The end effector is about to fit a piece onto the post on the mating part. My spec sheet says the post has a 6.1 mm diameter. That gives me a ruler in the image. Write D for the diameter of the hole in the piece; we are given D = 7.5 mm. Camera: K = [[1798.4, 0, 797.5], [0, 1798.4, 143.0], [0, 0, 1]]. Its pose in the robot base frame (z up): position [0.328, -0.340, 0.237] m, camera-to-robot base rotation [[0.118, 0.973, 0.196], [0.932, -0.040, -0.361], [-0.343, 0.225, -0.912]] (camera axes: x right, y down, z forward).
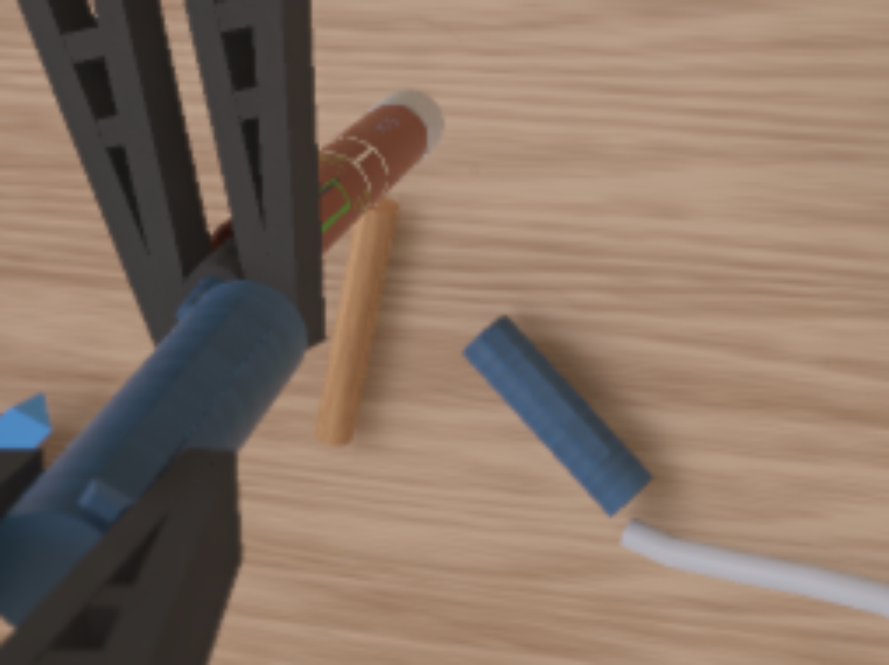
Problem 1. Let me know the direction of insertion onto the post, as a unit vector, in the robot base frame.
[0.00, -0.34, -0.94]
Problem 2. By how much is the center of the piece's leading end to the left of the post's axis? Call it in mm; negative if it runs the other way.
-6.8
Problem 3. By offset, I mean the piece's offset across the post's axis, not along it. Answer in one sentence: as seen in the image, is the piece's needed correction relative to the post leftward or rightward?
Its needed correction is leftward.
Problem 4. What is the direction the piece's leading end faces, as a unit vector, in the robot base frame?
[-0.12, -0.28, -0.95]
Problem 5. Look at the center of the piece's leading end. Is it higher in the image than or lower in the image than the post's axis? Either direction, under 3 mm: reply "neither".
neither
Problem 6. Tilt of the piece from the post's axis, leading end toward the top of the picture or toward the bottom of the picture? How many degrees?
up, 8°
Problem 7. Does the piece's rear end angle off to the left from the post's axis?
yes
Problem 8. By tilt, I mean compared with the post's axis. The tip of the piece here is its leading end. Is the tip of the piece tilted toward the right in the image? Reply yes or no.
yes
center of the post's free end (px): (186, 315)
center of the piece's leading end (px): (249, 333)
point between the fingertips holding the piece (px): (118, 503)
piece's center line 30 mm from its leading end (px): (108, 510)
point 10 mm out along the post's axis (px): (146, 350)
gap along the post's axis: 3.9 mm
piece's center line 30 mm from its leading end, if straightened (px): (121, 460)
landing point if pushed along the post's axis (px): (262, 320)
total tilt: 8°
